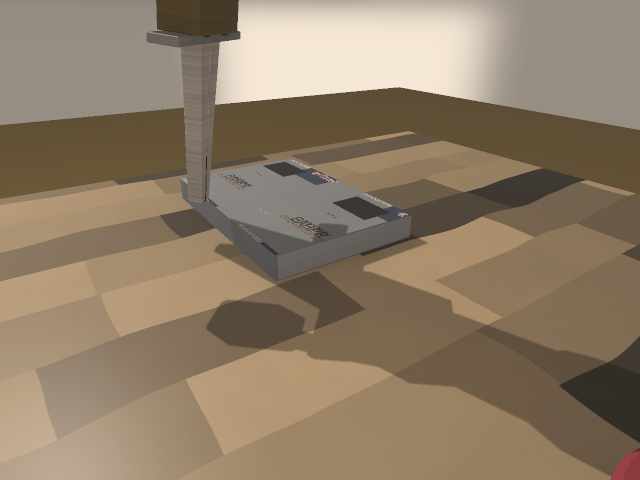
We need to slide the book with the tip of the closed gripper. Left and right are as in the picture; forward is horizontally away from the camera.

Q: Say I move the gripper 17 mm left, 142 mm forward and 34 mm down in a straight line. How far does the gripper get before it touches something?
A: About 54 mm
